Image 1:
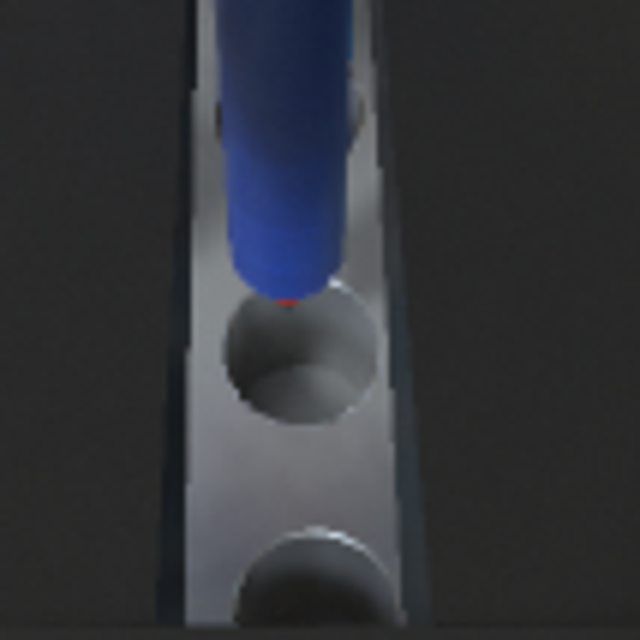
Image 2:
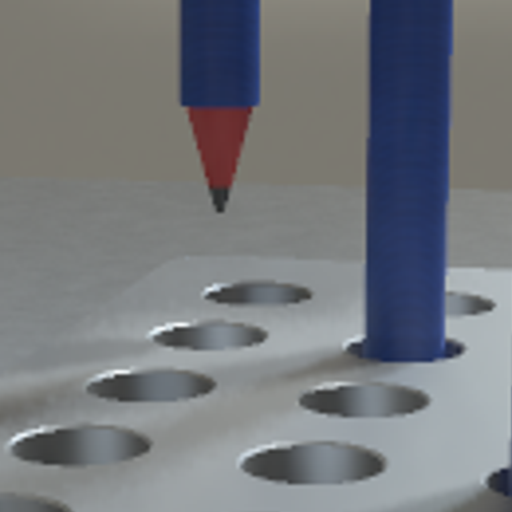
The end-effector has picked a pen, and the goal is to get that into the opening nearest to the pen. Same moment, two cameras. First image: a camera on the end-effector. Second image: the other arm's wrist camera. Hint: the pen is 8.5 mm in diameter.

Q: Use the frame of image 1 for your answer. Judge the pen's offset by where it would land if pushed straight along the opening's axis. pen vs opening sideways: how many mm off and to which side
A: 1.0 mm, left
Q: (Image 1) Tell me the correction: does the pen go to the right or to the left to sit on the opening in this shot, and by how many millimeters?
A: To the right, 1.0 millimeters
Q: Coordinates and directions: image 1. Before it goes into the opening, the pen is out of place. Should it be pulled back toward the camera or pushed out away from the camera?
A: Pushed out
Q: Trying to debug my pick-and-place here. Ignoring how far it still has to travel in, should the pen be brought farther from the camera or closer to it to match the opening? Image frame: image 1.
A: Farther
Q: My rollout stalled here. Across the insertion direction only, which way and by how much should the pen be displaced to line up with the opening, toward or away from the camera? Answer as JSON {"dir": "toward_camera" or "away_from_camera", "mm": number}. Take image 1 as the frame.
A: {"dir": "away_from_camera", "mm": 1.1}
